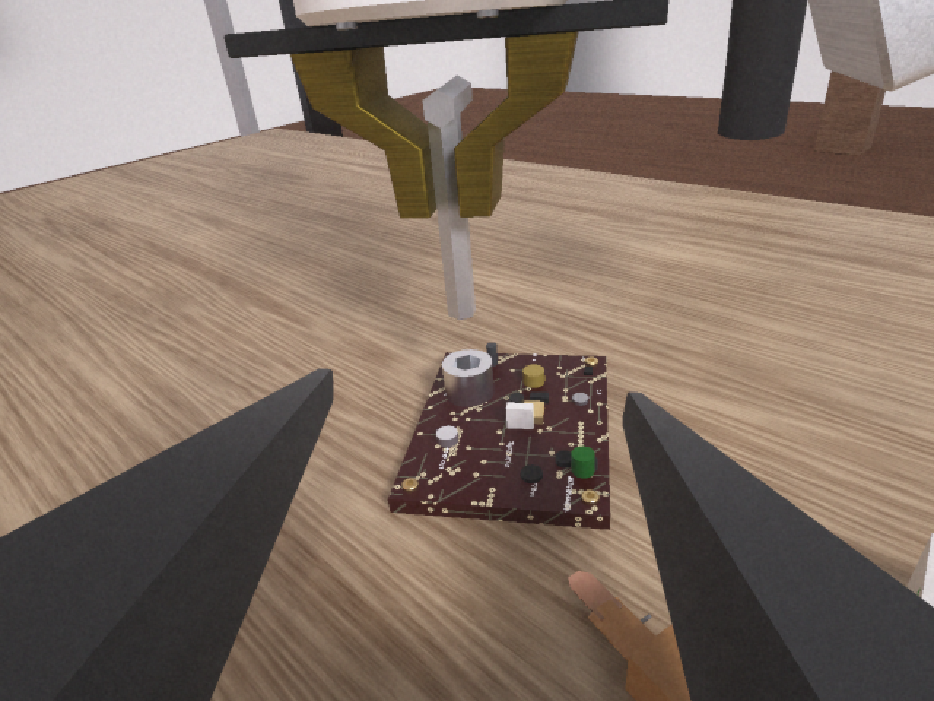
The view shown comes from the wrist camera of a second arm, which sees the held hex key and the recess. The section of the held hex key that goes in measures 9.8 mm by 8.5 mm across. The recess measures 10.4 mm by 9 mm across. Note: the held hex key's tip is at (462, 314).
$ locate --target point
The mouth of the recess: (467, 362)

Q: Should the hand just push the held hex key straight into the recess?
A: Yes. It's lined up and straight, so push it straight in.
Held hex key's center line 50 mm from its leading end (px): (447, 162)
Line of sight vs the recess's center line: 58°
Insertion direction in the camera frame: [0.08, 0.85, 0.52]
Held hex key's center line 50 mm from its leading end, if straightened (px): (447, 162)
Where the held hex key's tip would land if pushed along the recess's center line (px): (467, 362)
